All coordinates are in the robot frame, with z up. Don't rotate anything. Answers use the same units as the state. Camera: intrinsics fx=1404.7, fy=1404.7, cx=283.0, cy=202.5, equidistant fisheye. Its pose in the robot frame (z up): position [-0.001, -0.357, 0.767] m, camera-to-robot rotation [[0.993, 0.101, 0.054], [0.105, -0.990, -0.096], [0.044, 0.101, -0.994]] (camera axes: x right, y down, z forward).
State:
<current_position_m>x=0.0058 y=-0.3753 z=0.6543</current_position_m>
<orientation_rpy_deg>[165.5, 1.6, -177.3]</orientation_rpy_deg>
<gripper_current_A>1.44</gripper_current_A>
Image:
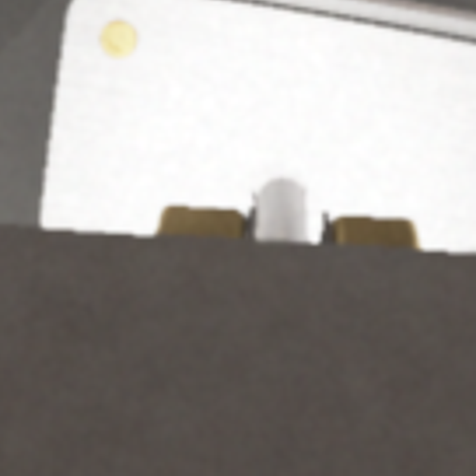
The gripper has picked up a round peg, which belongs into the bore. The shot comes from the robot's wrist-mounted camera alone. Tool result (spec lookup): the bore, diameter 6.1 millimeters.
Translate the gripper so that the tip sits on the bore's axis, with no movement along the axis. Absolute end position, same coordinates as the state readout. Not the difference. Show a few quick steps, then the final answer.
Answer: Now at x=0.0058 y=-0.3753 z=0.6543
Move by x=0.0000 y=-0.0028 z=-0.0007
x: 0.0058 + 0.0000 = 0.0058
y: -0.3753 - 0.0028 = -0.3781
z: 0.6543 - 0.0007 = 0.6536
So: x=0.0058 y=-0.3781 z=0.6536
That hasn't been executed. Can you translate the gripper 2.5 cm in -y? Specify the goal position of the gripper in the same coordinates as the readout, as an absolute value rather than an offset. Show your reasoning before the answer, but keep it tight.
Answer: Now at x=0.0058 y=-0.3753 z=0.6543
Move by x=0.0000 y=-0.0250 z=0.0000
x: 0.0058 + 0.0000 = 0.0058
y: -0.3753 - 0.0250 = -0.4003
z: 0.6543 + 0.0000 = 0.6543
So: x=0.0058 y=-0.4003 z=0.6543
